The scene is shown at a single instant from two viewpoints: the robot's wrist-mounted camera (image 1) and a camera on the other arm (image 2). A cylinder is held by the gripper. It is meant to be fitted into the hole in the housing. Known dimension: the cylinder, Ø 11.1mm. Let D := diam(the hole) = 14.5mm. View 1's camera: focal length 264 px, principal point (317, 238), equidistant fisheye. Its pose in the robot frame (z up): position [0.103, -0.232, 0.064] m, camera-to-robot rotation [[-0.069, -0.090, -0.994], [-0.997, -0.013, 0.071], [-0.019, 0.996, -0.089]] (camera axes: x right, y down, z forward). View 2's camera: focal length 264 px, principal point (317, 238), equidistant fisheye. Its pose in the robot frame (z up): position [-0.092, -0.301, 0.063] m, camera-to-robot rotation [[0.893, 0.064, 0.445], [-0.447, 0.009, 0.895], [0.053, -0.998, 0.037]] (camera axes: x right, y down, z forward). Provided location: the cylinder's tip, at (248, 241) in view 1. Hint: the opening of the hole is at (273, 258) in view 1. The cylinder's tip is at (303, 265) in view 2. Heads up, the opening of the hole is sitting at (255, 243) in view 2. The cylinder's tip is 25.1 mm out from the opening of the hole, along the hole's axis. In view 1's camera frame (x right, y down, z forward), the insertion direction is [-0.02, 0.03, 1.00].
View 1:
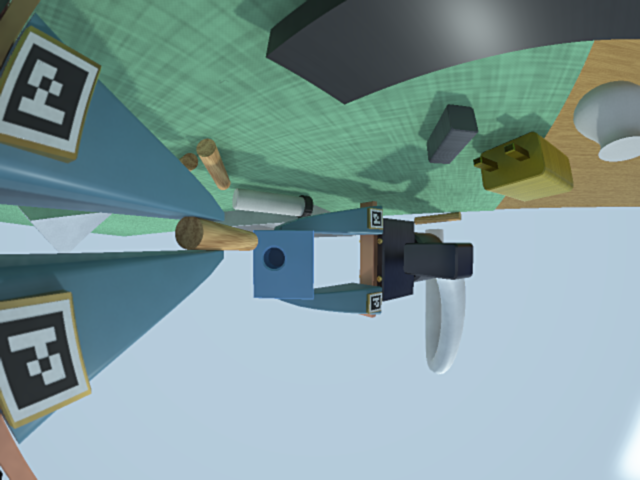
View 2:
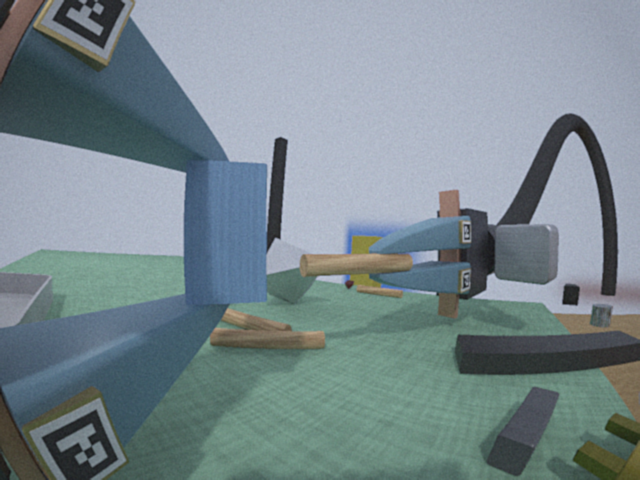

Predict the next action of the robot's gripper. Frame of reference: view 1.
Tilt the cylinder's tail end 3° right, pivoting on its leading end. Shift the cylinder 10.9 mm right and 11.0 mm toward the bottom of the picture. Then guide it straight in.
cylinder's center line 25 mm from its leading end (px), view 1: (233, 239)
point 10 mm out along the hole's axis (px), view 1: (271, 259)
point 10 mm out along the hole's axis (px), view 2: (278, 243)
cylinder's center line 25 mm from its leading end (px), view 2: (347, 264)
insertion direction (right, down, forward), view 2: [-0.93, 0.00, -0.37]
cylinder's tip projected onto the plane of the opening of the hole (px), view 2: (252, 266)
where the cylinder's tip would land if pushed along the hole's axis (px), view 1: (257, 241)
